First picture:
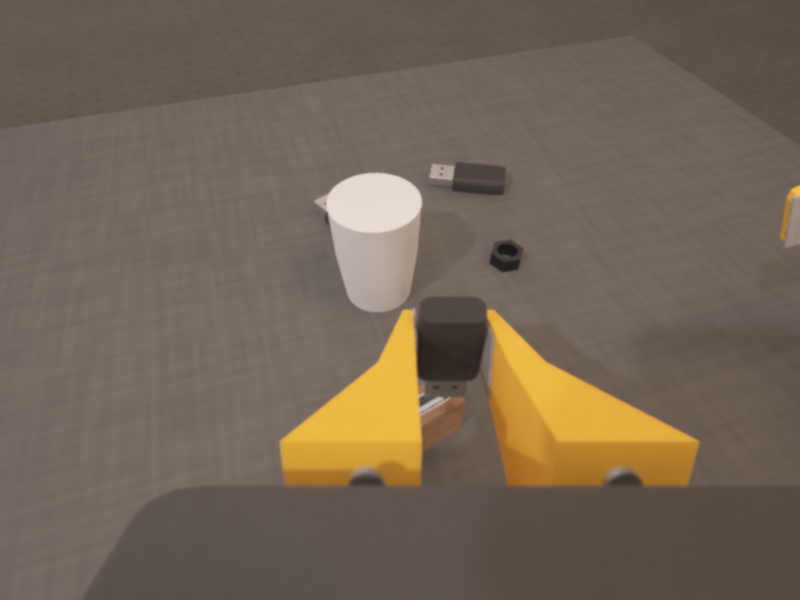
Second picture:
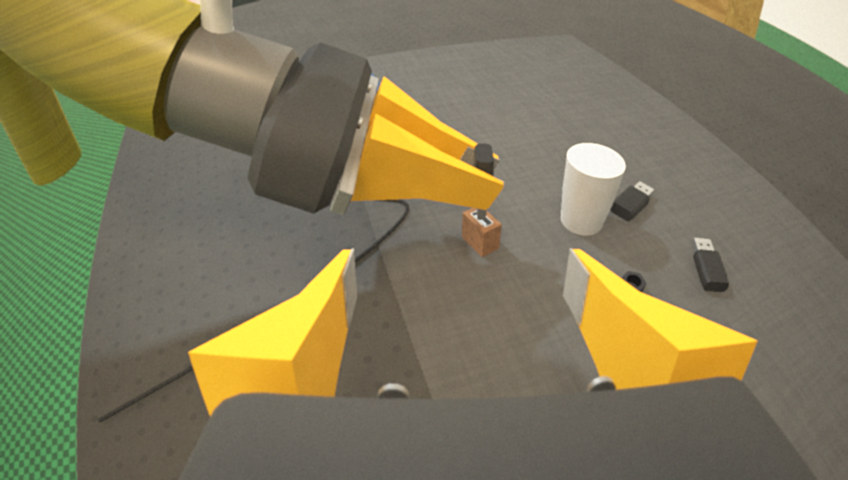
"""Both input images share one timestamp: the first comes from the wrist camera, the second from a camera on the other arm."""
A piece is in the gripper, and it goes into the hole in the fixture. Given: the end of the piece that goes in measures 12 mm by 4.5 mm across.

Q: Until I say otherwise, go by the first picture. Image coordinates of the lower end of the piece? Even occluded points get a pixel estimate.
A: (443, 391)
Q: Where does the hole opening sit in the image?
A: (428, 400)
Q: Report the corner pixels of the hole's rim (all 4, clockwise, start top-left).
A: (406, 404), (439, 385), (449, 397), (415, 417)
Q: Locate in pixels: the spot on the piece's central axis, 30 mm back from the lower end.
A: (451, 328)
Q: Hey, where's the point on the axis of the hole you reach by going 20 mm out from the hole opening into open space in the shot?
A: (430, 364)
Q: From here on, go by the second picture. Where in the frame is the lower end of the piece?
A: (480, 212)
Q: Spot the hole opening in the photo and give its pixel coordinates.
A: (481, 218)
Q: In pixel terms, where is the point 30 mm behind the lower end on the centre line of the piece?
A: (483, 165)
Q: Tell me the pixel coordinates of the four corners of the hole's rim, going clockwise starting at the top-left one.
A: (471, 213), (478, 210), (492, 223), (485, 226)
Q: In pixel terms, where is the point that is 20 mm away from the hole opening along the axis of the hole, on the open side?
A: (483, 189)
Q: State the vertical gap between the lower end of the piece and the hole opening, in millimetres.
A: 8 mm
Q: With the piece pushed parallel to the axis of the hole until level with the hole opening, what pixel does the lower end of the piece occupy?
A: (480, 223)
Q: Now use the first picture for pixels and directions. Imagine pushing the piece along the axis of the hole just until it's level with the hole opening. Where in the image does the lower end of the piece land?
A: (442, 404)
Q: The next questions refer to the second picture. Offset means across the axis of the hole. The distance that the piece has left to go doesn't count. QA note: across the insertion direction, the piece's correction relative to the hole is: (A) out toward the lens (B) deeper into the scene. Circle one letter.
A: B
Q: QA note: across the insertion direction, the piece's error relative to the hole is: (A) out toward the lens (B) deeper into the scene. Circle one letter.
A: A
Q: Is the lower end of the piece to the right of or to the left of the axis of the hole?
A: left
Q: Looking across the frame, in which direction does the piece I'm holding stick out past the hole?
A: To the left.
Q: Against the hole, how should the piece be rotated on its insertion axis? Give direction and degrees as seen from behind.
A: Anticlockwise 33°
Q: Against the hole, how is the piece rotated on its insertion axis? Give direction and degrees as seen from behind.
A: Clockwise 33°
